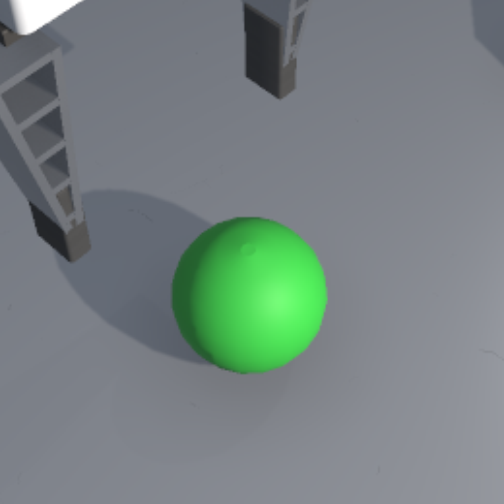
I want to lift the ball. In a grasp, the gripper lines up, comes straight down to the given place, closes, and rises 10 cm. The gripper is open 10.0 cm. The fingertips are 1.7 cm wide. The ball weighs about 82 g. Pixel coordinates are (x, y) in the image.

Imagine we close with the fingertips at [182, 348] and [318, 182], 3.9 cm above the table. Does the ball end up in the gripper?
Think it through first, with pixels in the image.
Way in: clear.
The fingers overlap it by 2.4 cm from their tips.
Width at the pads: 6.0 cm
Once gripped, the pads press on it about 10° from head-on.
Weight: about 82 g
Center of mass: [249, 294], 0.5 cm horizontally from the middle of where it's gripped
The pads can hold that.
Answer: Yes.
